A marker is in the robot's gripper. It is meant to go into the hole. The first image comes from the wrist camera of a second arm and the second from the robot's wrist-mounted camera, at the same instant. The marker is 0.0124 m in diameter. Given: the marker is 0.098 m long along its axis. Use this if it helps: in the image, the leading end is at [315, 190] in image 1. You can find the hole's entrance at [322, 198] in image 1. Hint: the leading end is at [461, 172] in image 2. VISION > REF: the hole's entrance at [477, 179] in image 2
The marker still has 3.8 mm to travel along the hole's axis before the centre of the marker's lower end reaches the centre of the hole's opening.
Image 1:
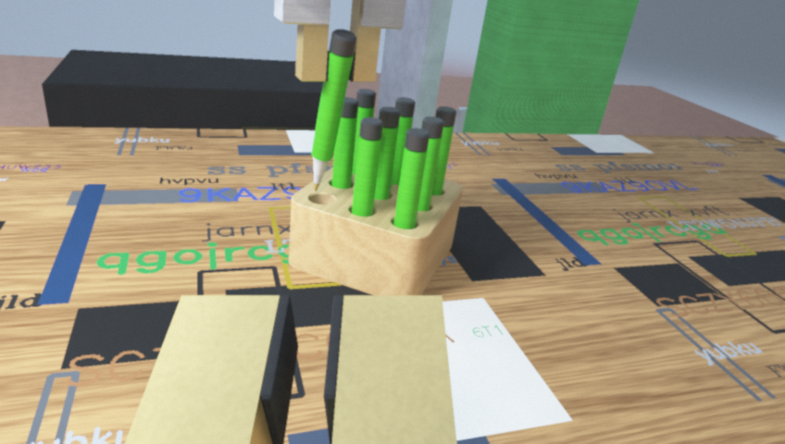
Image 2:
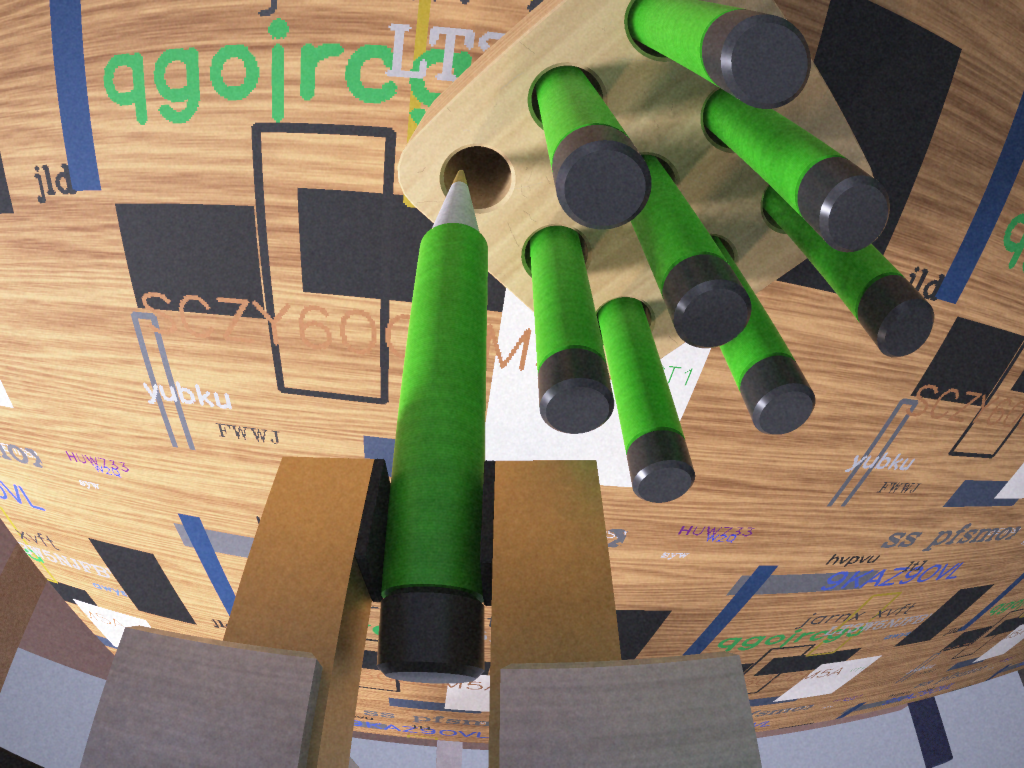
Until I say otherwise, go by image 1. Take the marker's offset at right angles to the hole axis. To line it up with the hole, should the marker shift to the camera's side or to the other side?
the camera's side

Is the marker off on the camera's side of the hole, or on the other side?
the other side

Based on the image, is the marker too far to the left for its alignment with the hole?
Yes

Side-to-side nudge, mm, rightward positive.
4 mm

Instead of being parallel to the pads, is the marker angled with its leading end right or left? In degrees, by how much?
1° left

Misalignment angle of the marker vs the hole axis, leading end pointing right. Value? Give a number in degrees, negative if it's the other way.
-6

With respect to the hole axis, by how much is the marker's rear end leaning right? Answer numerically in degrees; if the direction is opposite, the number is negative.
6

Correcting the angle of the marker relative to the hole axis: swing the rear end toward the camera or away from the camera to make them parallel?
away
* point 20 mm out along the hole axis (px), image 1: [324, 167]
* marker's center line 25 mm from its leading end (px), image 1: [321, 156]
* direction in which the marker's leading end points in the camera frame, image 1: [-0.23, 0.74, 0.63]
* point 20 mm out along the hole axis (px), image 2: [471, 213]
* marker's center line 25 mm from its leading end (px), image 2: [454, 245]
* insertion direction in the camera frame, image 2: [0.00, -0.64, 0.77]
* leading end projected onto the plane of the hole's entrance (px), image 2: [462, 166]
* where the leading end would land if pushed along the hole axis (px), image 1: [315, 196]
